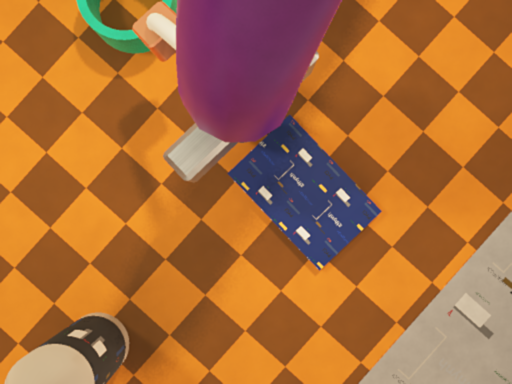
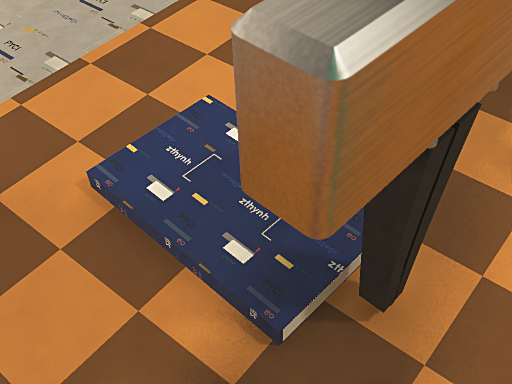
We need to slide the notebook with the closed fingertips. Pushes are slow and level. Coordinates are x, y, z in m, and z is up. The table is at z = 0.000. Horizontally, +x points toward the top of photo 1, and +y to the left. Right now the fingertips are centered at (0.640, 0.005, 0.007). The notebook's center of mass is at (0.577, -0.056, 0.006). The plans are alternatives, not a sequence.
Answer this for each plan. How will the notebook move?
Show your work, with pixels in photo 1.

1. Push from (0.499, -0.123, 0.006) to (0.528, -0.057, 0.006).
Center of mass: (304, 192)
Path: (368, 267) to (304, 239)
Looking along the push, its line passes 0.045 m left of the center of mass.
Pushing on the left turns it clockwise.
Answer: It slides, and turns clockwise by about 15° (seen from above).

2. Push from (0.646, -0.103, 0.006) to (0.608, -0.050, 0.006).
Center of mass: (304, 192)
Path: (349, 125) to (297, 162)
Looking along the push, its line passes 0.029 m right of the center of mass.
Pushing on the right turns it counterclockwise.
Answer: It slides, and turns counterclockwise by about 15° (seen from above).

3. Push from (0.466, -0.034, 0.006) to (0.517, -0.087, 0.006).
Center of mass: (304, 192)
Path: (282, 299) to (333, 251)
Looking along the push, its line passes 0.065 m right of the center of mass.
Pushing on the right turns it counterclockwise.
Answer: It slides, and turns counterclockwise by about 15° (seen from above).

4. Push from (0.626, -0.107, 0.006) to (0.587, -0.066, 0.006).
Center of mass: (304, 192)
Path: (353, 145) to (313, 183)
The line of the push goes through the center of mass.
That leaves almost no lever to turn it.
Answer: It slides along with almost no turn.

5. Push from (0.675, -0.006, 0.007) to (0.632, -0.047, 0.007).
Center of mass: (304, 192)
Path: (255, 98) to (295, 139)
Looking along the push, its line passes 0.031 m left of the center of mass.
Pushing on the left turns it clockwise.
Answer: It slides, and turns clockwise by about 5° (seen from above).
